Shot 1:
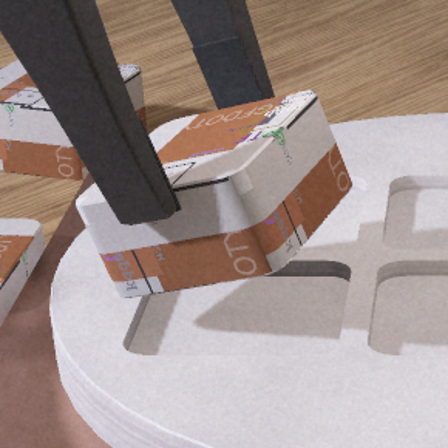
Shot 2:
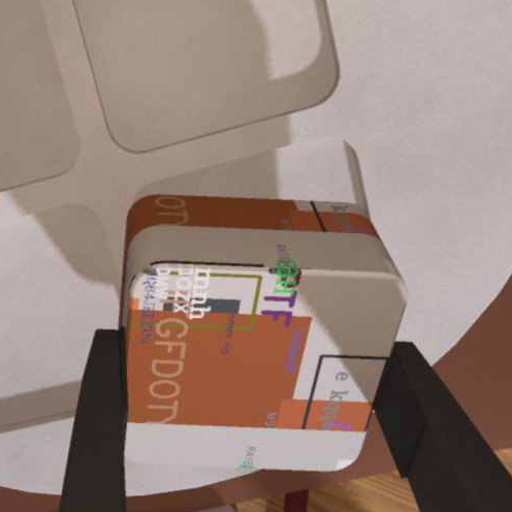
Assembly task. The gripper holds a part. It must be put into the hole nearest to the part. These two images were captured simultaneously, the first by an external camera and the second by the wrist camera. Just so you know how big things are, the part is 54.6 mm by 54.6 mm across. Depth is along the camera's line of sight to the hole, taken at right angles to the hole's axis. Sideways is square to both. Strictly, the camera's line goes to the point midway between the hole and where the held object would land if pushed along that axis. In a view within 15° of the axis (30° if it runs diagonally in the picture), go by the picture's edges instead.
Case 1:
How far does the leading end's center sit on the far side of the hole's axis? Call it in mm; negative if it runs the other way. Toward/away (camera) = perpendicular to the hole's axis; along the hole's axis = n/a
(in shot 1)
+8.7
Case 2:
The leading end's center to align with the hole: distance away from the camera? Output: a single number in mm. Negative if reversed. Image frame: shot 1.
-8.7
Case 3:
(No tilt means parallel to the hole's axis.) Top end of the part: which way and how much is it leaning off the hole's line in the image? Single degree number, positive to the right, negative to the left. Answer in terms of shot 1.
-18.0°
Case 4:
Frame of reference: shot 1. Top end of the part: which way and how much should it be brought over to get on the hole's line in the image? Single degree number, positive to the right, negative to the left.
18.0°
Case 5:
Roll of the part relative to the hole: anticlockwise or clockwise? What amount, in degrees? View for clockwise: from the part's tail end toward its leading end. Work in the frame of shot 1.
19.0 degrees clockwise
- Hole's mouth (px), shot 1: (241, 305)
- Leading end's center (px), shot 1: (238, 239)
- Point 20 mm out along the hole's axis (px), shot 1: (236, 239)
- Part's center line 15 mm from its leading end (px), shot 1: (217, 191)
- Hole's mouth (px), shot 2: (261, 267)
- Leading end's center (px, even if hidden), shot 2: (234, 297)
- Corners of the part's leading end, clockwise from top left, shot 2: (130, 194), (371, 204), (323, 386), (116, 378)
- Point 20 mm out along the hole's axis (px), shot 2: (271, 290)
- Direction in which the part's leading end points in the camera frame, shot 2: [0.01, -0.55, 0.83]
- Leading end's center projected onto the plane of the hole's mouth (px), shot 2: (229, 279)
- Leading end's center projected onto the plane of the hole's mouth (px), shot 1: (242, 291)
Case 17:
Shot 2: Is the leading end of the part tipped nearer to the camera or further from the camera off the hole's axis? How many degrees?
18.3 degrees nearer
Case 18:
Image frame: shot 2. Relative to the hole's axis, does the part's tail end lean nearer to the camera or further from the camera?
Further
